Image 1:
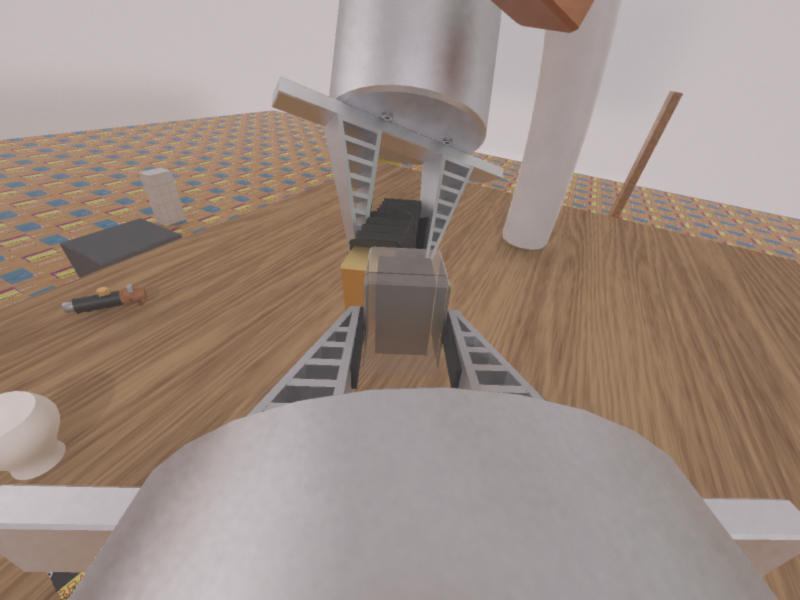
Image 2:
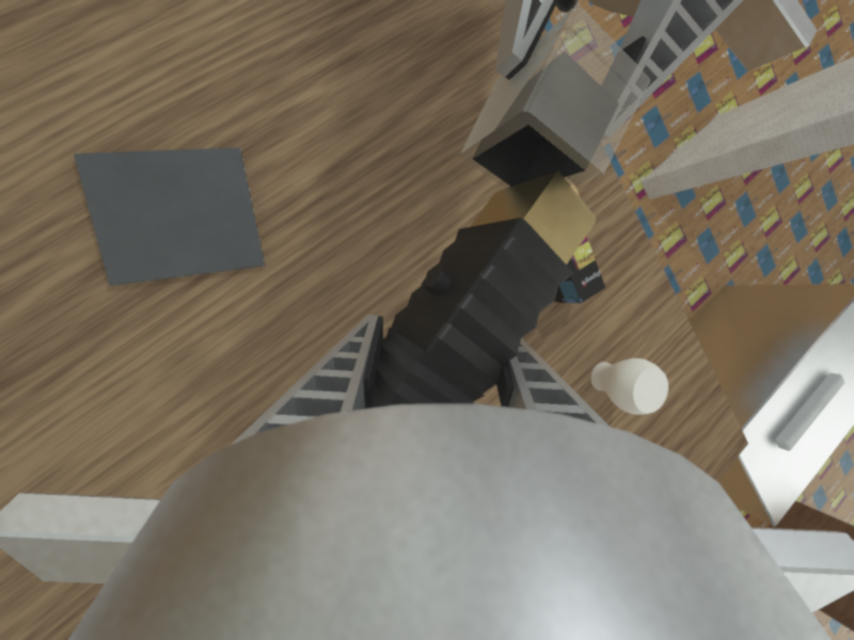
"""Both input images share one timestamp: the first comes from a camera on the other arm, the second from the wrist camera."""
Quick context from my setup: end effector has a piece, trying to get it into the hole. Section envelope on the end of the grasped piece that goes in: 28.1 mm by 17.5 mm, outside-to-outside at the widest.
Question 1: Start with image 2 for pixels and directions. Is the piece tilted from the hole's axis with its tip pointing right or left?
Right
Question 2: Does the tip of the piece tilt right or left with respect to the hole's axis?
Right
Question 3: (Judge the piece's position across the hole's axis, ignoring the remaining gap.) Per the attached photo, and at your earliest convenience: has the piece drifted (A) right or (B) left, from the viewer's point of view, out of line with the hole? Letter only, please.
A
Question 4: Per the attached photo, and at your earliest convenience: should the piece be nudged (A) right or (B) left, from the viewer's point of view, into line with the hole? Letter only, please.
B
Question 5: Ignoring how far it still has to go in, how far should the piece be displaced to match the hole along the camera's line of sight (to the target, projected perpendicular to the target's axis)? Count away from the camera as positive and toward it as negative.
-11 mm
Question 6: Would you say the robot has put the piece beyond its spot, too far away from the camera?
Yes
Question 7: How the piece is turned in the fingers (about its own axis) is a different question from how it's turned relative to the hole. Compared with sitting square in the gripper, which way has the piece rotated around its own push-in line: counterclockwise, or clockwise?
It has rotated clockwise, by 24.2 degrees.
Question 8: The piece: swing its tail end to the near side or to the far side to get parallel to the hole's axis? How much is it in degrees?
7.3° to the far side
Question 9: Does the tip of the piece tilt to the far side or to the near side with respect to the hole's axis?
Far side
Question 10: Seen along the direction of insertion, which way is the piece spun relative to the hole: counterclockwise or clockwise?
It's spun clockwise.
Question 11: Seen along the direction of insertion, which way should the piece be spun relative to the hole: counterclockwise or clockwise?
It should be spun counterclockwise.
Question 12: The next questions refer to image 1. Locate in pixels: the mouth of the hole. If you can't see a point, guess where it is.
[402, 292]
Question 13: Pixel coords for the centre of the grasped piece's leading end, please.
[365, 301]
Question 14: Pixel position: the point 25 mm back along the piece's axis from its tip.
[380, 270]
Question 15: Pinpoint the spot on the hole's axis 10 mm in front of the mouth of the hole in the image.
[402, 279]
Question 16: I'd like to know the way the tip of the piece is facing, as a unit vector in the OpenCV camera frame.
[-0.19, 0.55, -0.81]
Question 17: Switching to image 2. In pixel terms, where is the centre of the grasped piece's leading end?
[542, 202]
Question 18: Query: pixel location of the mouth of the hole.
[522, 164]
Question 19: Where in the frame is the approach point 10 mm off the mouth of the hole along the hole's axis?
[505, 199]
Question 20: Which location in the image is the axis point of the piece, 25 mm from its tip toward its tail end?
[493, 271]
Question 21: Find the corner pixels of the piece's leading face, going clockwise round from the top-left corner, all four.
[498, 190], [558, 170], [595, 217], [531, 226]
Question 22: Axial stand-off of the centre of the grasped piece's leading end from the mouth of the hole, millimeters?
2 mm
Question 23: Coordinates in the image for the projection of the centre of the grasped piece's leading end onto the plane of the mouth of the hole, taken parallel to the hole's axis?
[546, 195]
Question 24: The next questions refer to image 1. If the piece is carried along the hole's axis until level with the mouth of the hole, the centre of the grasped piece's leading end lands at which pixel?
[364, 305]
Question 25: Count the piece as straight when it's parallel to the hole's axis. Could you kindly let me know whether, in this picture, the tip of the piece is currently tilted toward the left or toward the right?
The tip is tilted toward the left.
